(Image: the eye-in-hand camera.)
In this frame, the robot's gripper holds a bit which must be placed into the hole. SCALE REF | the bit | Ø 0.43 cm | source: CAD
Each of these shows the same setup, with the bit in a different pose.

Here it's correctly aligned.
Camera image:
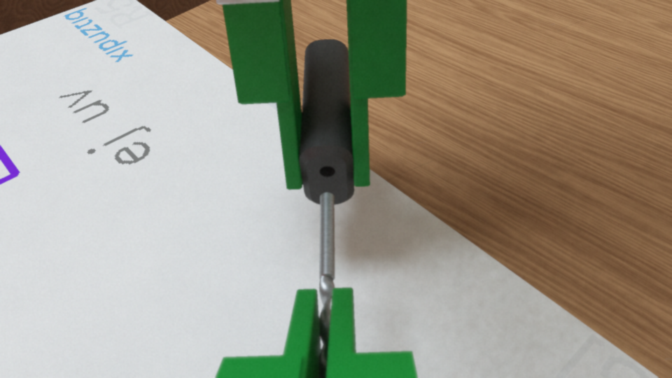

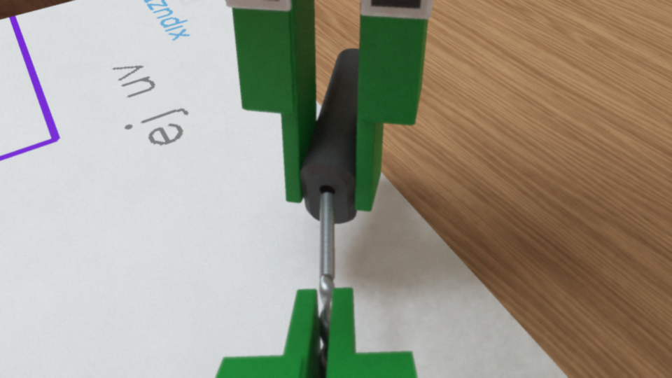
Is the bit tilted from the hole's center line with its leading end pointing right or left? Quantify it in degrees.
11° left
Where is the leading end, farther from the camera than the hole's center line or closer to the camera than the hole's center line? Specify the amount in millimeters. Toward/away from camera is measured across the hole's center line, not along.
1.7 mm farther
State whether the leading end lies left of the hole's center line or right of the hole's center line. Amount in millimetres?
0.5 mm right
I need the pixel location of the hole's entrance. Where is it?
(327, 190)
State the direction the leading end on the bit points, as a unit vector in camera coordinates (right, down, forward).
[-0.01, -0.75, 0.66]
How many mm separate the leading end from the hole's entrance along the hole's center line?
0.8 mm

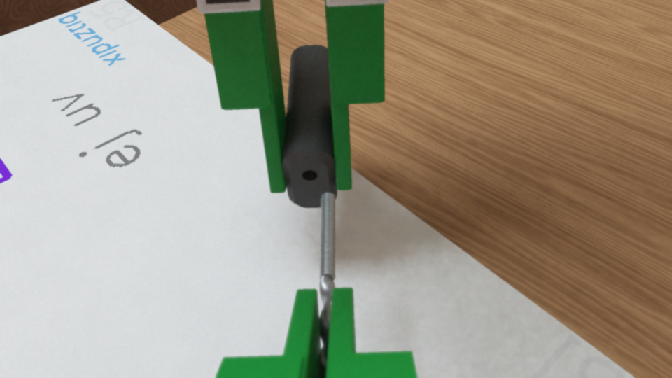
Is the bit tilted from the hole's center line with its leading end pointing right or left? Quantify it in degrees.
0°
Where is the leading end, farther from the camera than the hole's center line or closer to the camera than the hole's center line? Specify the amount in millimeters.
3.9 mm closer
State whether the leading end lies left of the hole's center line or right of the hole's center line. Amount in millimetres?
5.9 mm right
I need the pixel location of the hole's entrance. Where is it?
(309, 175)
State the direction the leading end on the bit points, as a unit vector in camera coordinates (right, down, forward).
[0.00, -0.75, 0.66]
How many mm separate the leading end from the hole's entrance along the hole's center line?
12.0 mm

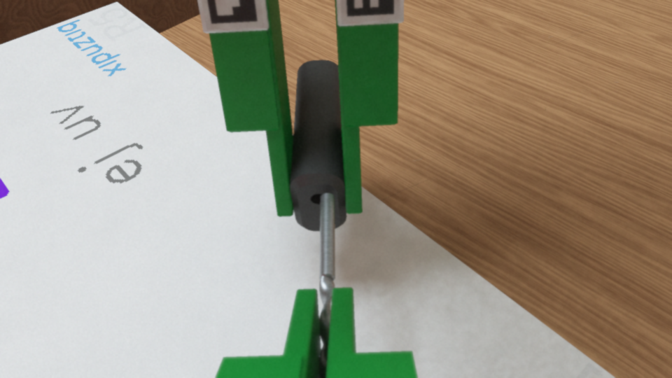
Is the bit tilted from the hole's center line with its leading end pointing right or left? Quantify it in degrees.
0°
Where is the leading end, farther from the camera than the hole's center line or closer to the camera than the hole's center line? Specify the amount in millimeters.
2.9 mm closer
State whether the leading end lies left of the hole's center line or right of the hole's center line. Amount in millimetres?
2.8 mm right
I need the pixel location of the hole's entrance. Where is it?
(318, 199)
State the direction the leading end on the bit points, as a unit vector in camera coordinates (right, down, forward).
[-0.01, -0.75, 0.66]
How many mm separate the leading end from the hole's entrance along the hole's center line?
1.4 mm

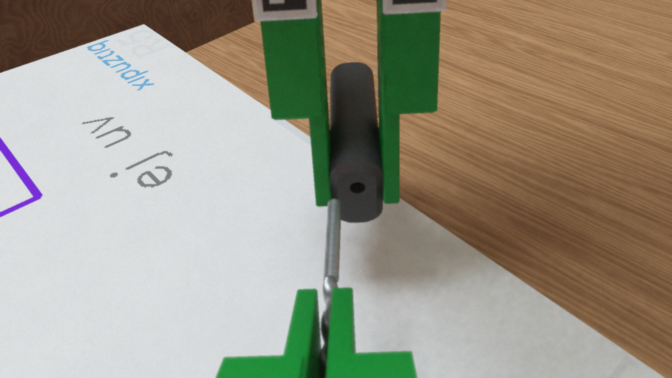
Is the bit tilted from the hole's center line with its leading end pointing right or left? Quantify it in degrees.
2° right
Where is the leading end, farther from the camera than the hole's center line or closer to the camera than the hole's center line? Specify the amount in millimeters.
0.3 mm closer
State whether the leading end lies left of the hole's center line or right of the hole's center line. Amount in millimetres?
7.3 mm left
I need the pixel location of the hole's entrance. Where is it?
(357, 187)
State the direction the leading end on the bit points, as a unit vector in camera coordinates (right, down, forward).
[0.03, -0.70, 0.71]
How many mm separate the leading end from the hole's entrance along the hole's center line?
6.8 mm

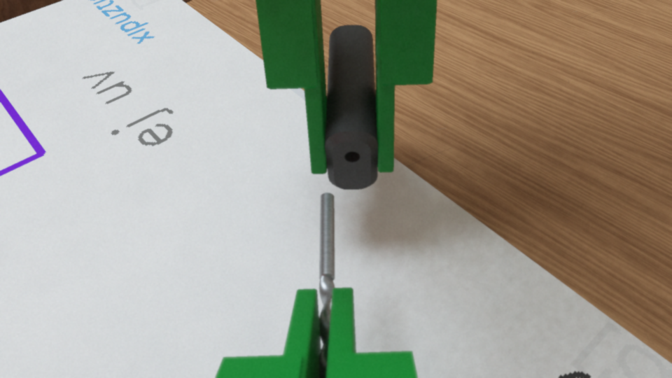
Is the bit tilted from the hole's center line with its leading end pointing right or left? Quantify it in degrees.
1° left
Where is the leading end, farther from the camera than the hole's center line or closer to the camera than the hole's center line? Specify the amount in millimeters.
0.8 mm farther
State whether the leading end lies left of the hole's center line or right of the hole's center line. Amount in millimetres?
7.7 mm left
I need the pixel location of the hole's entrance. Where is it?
(352, 156)
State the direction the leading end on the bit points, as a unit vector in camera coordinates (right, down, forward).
[-0.01, -0.75, 0.66]
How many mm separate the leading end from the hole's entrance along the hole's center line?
15.7 mm

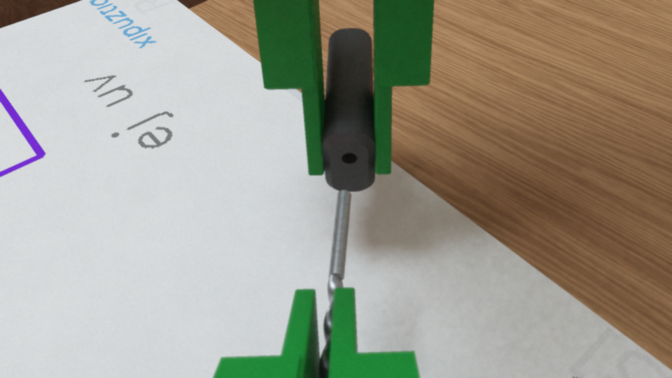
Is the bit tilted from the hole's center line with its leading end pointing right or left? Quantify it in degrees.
3° right
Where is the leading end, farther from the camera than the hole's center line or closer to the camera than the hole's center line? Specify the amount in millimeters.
0.3 mm closer
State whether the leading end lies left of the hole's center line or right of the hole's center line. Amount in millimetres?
1.4 mm left
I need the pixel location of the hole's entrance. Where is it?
(349, 158)
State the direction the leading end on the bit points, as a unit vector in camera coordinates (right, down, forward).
[0.09, -0.77, 0.63]
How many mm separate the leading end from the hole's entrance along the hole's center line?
15.1 mm

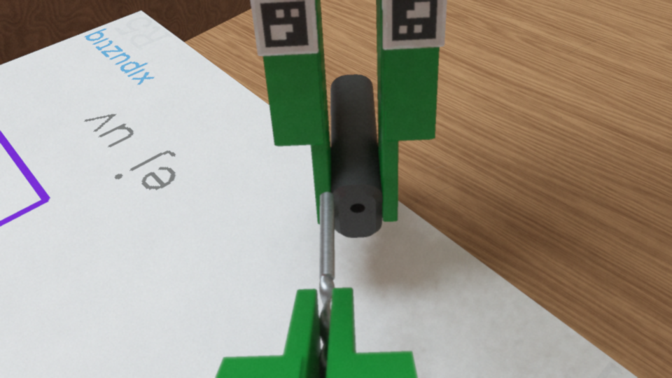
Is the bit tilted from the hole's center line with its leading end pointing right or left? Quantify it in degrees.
0°
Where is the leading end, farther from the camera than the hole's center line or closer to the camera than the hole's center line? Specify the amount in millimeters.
13.8 mm closer
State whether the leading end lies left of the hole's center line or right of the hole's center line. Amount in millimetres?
9.6 mm left
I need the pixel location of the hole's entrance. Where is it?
(357, 208)
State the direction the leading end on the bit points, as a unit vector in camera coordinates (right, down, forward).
[-0.01, -0.76, 0.66]
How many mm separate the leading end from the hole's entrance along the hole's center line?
6.0 mm
